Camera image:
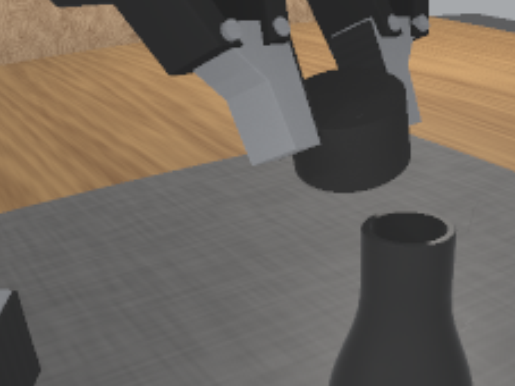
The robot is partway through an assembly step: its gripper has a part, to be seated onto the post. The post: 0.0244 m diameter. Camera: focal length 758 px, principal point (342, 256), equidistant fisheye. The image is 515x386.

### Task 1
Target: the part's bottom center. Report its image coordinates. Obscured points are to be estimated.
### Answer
(352, 158)
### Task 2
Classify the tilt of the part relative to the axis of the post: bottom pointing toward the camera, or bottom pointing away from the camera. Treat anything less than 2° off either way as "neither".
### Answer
Away
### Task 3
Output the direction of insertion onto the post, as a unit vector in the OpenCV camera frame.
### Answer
[0.00, 0.90, 0.43]
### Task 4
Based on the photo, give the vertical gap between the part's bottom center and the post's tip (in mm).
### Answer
16.1 mm
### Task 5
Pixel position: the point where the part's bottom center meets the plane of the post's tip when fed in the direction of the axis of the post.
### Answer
(352, 216)
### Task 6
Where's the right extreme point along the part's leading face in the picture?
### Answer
(411, 154)
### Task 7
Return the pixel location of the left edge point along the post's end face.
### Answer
(362, 225)
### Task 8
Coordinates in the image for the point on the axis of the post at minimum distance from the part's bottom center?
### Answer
(411, 166)
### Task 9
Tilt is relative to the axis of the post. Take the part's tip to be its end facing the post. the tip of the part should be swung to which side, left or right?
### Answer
left
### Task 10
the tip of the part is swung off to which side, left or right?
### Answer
right
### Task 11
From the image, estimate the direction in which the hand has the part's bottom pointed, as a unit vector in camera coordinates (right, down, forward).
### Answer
[0.12, 0.74, 0.66]
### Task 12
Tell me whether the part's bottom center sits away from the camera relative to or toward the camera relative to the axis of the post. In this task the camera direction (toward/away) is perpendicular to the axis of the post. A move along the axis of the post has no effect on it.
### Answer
Away
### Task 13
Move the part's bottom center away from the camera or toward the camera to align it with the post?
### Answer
Toward
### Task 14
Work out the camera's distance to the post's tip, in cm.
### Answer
19.3 cm
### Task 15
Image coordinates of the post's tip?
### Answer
(408, 226)
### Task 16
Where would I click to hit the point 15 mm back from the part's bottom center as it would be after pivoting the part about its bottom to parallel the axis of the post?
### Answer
(352, 100)
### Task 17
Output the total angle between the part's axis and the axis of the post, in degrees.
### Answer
17°
